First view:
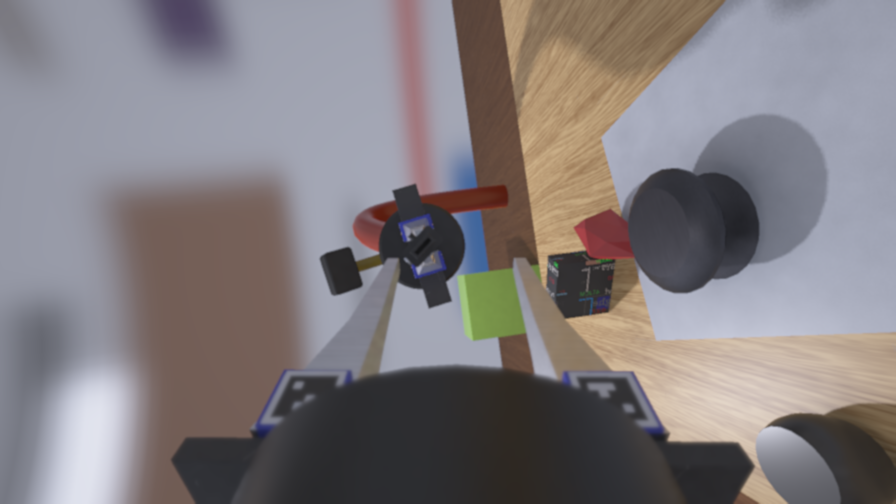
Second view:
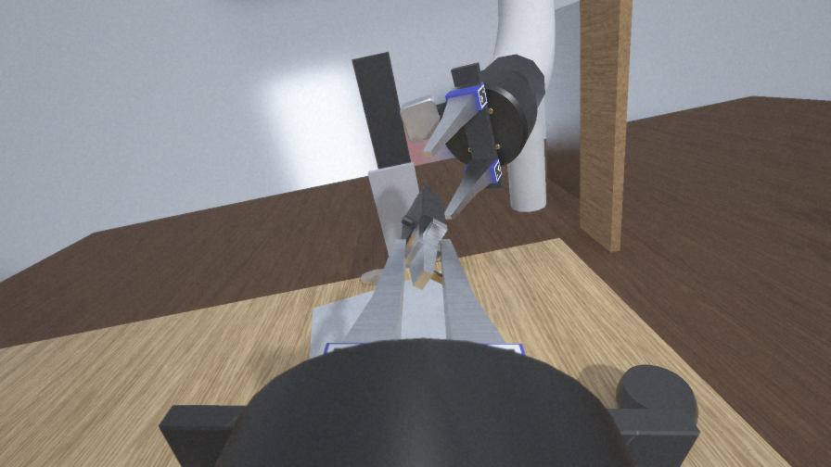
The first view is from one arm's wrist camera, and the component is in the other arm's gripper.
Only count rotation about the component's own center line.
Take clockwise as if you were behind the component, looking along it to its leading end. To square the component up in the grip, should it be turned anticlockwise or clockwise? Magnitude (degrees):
anticlockwise, 30°

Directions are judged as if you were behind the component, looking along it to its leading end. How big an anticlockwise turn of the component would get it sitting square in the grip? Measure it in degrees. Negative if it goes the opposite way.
30

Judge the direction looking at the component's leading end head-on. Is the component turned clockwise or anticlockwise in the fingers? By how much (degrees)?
anticlockwise, 30°

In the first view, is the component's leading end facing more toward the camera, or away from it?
toward

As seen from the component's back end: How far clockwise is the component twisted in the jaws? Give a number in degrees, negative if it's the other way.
30

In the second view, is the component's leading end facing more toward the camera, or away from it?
away
